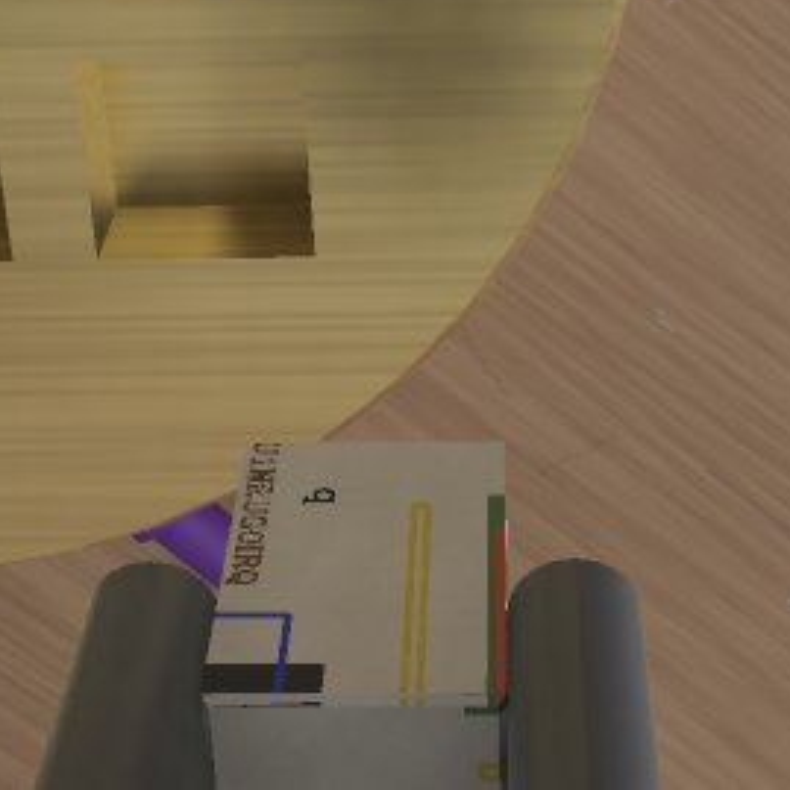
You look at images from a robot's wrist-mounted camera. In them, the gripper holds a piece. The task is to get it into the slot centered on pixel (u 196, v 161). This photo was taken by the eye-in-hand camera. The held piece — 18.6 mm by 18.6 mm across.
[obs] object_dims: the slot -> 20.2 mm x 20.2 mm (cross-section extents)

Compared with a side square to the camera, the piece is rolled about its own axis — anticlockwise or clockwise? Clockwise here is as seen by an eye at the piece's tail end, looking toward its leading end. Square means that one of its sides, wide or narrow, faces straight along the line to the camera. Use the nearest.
Anticlockwise
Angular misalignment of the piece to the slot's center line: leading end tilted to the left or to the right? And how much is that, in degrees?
Left, 1°
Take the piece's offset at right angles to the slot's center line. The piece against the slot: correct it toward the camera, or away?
toward the camera
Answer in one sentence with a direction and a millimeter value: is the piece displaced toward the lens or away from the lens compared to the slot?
It is displaced 7.3 mm away from the lens.
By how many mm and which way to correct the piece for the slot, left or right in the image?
20.8 mm left
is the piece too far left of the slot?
no
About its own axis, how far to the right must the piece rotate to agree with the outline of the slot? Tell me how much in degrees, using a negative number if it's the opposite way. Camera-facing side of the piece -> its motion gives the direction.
-1
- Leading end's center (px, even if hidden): x=380, y=540
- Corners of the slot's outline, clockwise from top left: x=72, y=62, x=300, y=57, x=315, y=257, x=97, y=260
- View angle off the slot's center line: 30°
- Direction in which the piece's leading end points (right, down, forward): [0.03, -0.41, 0.91]
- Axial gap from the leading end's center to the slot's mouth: 37.5 mm
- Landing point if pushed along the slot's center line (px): x=407, y=273
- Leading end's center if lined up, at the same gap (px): x=117, y=408
